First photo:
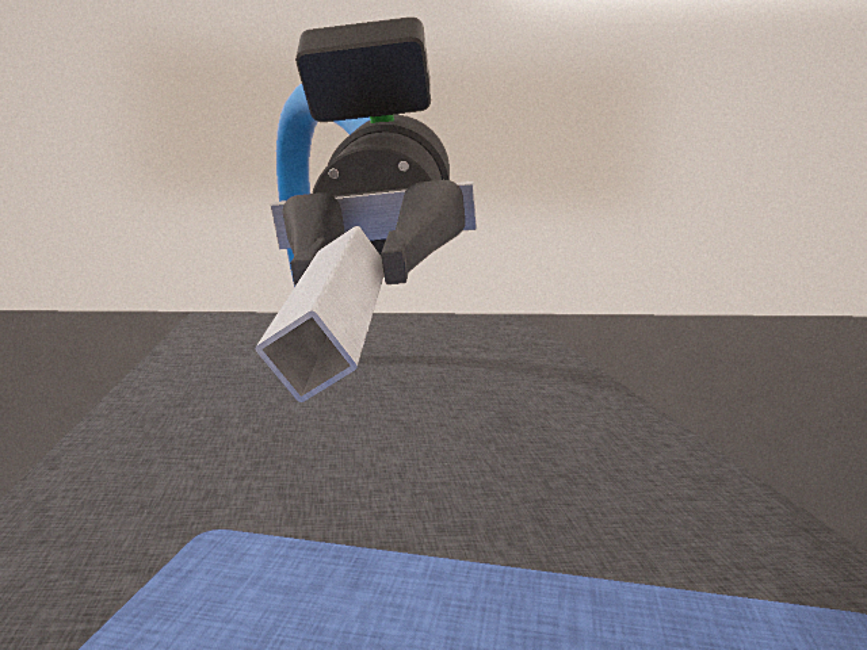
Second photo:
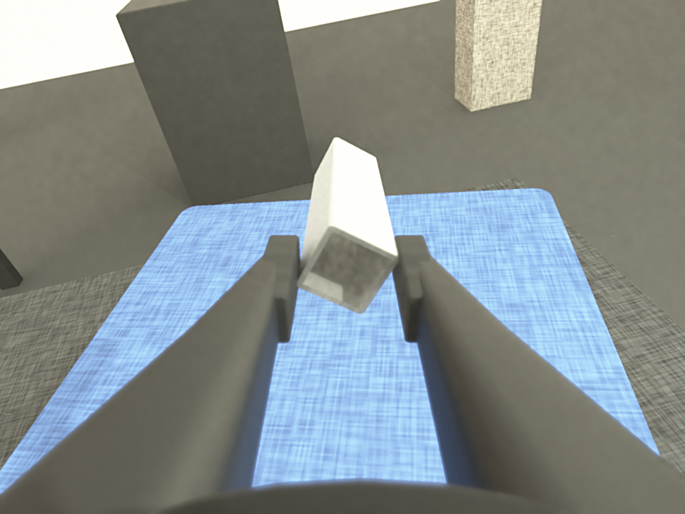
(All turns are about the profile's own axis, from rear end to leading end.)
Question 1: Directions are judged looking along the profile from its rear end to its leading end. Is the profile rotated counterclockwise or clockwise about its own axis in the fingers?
clockwise
